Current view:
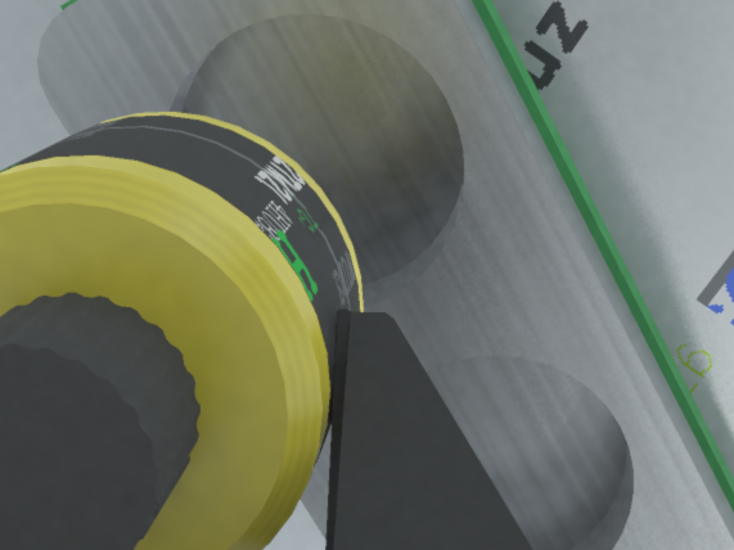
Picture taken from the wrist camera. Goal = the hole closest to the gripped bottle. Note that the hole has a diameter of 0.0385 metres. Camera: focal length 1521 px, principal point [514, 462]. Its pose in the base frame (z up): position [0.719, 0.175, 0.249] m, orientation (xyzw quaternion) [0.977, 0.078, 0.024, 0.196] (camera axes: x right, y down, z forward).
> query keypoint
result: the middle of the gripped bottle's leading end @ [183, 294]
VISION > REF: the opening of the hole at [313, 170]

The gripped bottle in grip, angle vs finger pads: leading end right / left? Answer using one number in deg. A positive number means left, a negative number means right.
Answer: -1
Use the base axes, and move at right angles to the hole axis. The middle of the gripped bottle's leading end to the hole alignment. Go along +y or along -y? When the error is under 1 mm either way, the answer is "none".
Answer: -y
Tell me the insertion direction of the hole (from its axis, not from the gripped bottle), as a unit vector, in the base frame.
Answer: [0.00, 0.00, -1.00]
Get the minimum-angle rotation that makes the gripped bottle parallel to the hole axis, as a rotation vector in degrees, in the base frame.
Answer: [2, 2, 0]
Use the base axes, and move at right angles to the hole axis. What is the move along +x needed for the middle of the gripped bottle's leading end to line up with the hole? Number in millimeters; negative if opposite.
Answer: 4
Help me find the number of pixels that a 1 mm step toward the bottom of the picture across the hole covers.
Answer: 7.8
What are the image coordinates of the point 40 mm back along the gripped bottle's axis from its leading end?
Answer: [40, 455]
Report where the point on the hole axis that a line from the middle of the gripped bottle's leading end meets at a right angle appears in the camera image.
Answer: [227, 341]
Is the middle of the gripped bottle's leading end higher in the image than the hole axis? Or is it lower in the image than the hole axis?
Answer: Higher
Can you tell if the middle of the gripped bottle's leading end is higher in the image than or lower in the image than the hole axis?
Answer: Higher
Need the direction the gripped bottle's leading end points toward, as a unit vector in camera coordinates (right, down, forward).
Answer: [0.01, -0.34, 0.94]
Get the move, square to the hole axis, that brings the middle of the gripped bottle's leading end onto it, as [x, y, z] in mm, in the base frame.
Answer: [4.0, -3.6, 0.0]
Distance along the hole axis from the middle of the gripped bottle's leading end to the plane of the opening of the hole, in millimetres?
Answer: Can't tell exactly when looking along the axis: roughly 54 to 75 mm. A side view would help.
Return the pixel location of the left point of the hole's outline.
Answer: [162, 170]
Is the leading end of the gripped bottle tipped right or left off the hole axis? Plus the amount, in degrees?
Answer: Right, 1 deg
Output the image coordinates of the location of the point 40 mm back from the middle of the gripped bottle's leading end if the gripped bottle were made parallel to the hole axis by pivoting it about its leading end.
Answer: [59, 484]
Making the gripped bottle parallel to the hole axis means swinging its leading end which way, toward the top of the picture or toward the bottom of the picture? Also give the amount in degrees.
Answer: Up, 3 deg
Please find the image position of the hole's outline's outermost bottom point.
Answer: [321, 314]
